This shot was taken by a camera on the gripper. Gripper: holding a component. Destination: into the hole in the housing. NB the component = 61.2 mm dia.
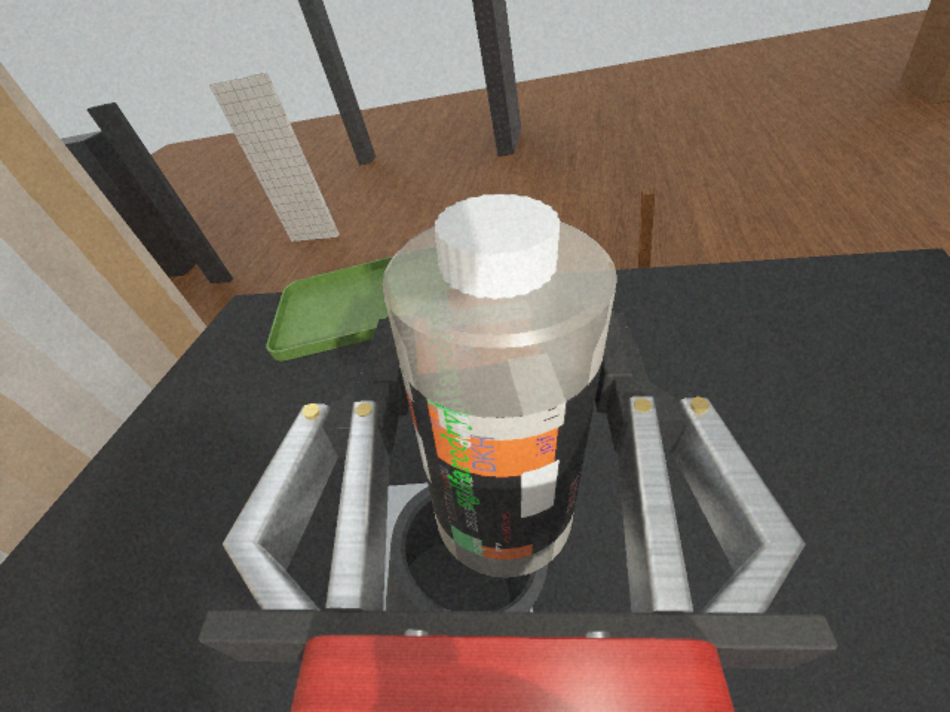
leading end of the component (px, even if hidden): (503, 509)
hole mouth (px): (470, 544)
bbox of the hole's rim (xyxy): [405, 488, 533, 612]
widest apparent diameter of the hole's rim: 131 px
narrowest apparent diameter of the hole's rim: 120 px
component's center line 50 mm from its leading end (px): (502, 445)
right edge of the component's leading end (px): (566, 527)
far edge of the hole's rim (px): (488, 493)
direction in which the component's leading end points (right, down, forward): [0.05, 0.72, 0.69]
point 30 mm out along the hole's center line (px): (481, 509)
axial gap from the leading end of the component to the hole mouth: 25.8 mm
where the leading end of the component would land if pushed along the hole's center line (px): (493, 539)
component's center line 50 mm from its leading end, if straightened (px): (528, 438)
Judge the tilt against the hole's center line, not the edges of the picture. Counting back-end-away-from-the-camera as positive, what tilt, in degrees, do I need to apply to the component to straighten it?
8 degrees
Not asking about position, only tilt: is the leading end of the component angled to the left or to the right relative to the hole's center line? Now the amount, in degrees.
right, 10°
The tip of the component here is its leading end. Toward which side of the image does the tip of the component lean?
Right
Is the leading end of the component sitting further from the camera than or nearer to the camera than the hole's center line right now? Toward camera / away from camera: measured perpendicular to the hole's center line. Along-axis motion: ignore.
further
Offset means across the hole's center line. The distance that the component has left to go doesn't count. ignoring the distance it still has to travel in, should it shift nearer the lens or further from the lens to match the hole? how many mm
nearer the lens, 6.7 mm
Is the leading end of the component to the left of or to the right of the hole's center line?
right
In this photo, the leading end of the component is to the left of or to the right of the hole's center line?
right
